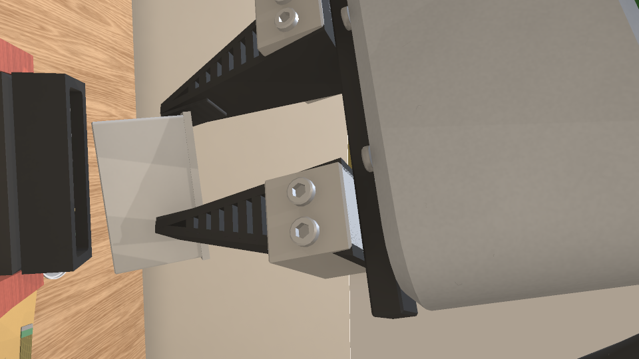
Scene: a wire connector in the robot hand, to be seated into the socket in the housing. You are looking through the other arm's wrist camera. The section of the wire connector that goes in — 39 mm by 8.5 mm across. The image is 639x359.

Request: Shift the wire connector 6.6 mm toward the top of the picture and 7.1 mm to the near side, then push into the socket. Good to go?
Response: No. Tilt the wire connector's rear end 7 degrees toward the bottom of the picture and 11 degrees to the near side, pivoting on its leading end. Then make that move, and slide it straight in.
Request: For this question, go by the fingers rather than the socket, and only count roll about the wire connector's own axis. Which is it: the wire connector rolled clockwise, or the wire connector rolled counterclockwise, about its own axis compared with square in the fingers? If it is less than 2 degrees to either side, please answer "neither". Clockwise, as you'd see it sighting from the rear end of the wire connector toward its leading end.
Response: Counterclockwise
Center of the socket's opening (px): (79, 172)
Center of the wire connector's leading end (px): (103, 198)
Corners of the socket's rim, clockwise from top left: (69, 86), (82, 91), (88, 249), (76, 258)
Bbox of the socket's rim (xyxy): [69, 86, 88, 258]
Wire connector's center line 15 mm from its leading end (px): (164, 189)
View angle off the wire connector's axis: 87 degrees
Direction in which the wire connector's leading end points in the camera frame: [-0.91, 0.14, -0.39]
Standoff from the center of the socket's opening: 3.5 mm
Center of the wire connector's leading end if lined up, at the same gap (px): (95, 172)
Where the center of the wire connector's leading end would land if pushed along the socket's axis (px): (89, 198)
